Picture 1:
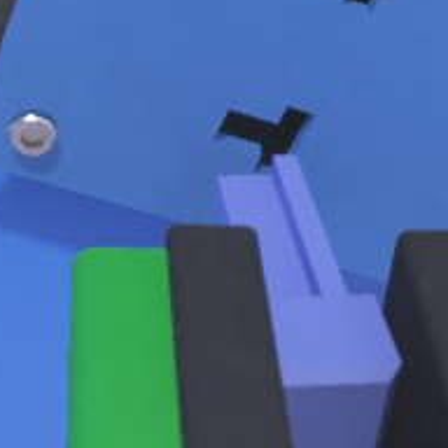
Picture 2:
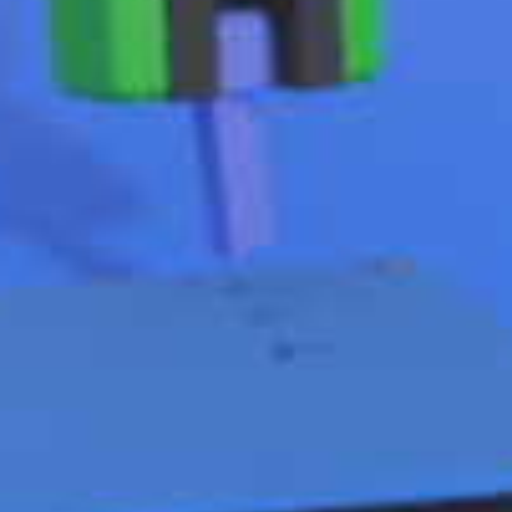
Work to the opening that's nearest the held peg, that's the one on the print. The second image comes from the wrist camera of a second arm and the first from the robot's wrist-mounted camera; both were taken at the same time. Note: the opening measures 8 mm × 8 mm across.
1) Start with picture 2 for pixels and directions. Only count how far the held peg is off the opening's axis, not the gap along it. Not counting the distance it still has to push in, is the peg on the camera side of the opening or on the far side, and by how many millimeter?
On the far side, 2.8 mm.
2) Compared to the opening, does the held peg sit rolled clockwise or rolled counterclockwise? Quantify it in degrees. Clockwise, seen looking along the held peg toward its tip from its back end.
18 deg counterclockwise
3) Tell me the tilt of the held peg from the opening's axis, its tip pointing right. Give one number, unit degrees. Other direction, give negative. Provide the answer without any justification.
+5
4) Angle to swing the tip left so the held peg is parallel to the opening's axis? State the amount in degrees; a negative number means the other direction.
+5
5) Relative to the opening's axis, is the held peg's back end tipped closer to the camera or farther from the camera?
Closer
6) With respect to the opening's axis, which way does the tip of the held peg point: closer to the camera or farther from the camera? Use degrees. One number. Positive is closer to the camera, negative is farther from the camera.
-2
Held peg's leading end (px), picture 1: [253, 186]
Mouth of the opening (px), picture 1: [259, 136]
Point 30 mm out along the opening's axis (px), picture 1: [298, 349]
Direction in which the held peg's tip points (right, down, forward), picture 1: [-0.06, -0.60, 0.80]
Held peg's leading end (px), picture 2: [246, 251]
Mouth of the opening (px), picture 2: [251, 287]
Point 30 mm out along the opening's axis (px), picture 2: [242, 54]
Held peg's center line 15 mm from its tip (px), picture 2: [231, 138]
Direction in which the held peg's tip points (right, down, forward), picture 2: [0.13, 0.90, 0.41]
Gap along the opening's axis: 4.4 mm
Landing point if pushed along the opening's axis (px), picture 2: [247, 283]
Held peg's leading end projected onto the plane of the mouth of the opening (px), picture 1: [248, 160]
